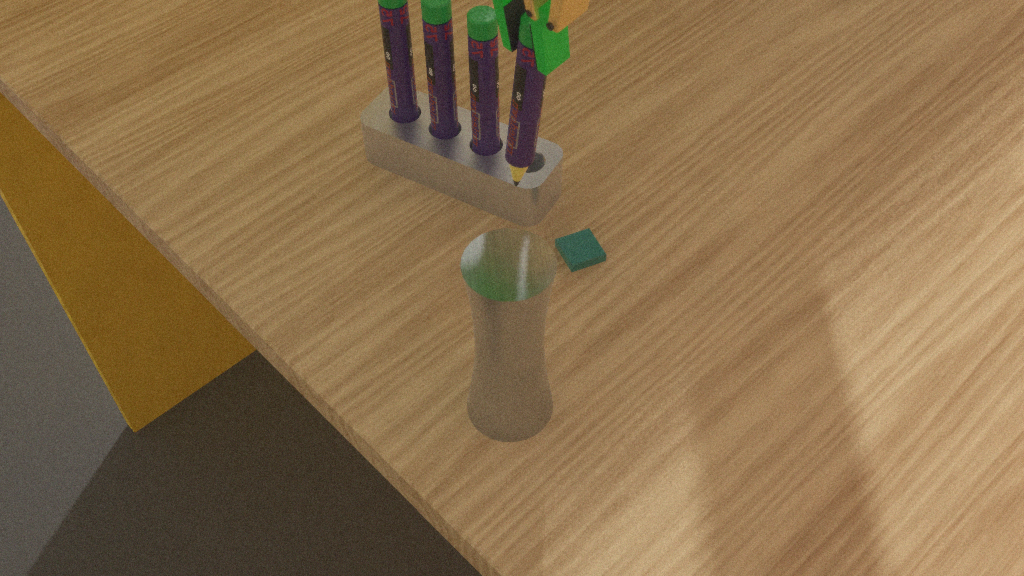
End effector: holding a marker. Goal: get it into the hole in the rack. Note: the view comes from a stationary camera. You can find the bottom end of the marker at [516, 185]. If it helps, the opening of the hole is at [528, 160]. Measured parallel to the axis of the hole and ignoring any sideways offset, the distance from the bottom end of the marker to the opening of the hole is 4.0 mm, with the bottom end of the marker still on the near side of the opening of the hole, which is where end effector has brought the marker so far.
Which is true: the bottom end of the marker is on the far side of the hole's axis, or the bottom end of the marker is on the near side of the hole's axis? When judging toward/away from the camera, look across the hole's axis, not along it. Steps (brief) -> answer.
Bottom at [516, 185], hole at [528, 160]
Gap along the axis ≈ 4.0 mm
Pushed straight in, it lands at [516, 189]
Its miss has a component of 28.7 px to the near side
Scale that way ≈ 1.06 px/mm
Offset = 28.7 / 1.06 = 27.1 mm
=> Near side

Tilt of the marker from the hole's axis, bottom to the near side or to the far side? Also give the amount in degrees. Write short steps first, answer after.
If it were straight, the marker would be seen about 45° from end-on
It's seen about 41° from end-on
Its tail end leans 45 - 41 = 4° to the near side, so its bottom points to the far side
=> Far side, 4 deg

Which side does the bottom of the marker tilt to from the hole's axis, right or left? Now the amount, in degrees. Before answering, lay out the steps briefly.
Bottom at [516, 185]
50 mm back along its center line: [523, 131]
If it were straight, that would be at [516, 127]
The difference has a component of 7.1 px right
At about 1.63 px/mm, that's 7.1 / 1.63 = 4.4 mm
Its tail end leans asin(4.4 / 50) = 5° that way, so its bottom points left
=> Left, 5 deg

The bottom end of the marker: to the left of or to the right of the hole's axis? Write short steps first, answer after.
Bottom at [516, 185], hole at [528, 160]
Gap along the axis ≈ 4.0 mm
Pushed straight in, it lands at [516, 189]
Its miss has a component of 12.4 px left
Scale that way ≈ 1.51 px/mm
Offset = 12.4 / 1.51 = 8.2 mm
=> Left
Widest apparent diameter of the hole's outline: 31 px
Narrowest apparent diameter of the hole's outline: 22 px
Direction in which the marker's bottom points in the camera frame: [-0.08, 0.57, 0.82]
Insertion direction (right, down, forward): [0.00, 0.63, 0.77]
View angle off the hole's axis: 46 deg
